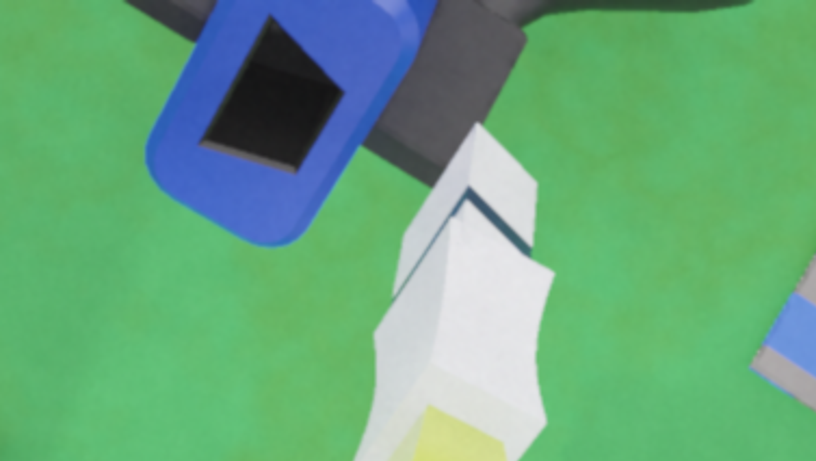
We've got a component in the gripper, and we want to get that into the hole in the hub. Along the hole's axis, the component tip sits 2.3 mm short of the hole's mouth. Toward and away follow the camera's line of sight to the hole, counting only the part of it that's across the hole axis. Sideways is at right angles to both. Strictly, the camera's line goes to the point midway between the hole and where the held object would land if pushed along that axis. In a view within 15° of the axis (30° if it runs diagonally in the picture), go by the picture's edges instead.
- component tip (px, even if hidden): [476, 196]
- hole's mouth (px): [276, 108]
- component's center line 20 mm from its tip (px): [461, 310]
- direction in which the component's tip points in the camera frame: [0.08, -0.63, 0.77]
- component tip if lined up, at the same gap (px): [270, 119]
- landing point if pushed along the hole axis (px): [479, 185]

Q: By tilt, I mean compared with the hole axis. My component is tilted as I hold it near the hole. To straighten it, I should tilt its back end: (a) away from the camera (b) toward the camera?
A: a

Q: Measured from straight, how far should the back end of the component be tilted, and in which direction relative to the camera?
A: 2°, away from the camera

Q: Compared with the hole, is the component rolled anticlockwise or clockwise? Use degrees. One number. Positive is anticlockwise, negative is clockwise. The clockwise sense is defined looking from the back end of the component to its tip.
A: +1

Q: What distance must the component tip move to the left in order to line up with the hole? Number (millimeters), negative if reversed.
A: +20.4

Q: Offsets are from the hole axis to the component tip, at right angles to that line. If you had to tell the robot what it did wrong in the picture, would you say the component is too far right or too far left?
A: I'd say it's too far right.

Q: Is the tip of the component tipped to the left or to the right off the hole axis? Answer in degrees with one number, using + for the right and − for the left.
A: -4

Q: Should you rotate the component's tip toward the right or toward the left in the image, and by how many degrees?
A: Toward the right, 4°
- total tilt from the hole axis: 4°
